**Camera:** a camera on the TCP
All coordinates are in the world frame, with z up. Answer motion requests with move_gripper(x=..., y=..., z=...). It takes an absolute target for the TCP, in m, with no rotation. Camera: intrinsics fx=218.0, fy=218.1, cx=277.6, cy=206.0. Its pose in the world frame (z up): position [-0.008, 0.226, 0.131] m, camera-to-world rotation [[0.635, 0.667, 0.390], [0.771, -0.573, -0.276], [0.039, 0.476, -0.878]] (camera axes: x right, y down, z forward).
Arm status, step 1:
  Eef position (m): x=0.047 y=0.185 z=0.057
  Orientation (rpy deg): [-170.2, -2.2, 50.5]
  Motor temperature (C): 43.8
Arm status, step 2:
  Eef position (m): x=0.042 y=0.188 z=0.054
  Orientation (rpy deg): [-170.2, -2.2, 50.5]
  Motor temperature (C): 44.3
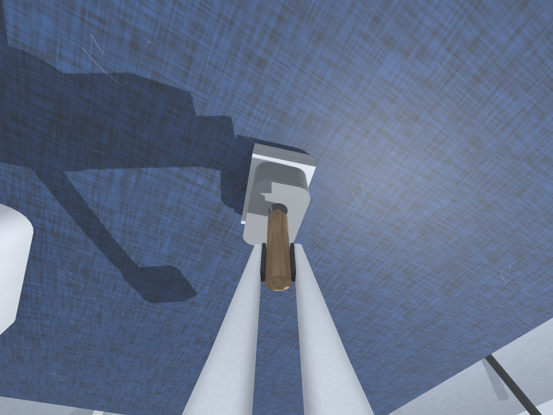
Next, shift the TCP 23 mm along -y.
move_gripper(x=0.042, y=0.165, z=0.054)
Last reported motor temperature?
44.3 C
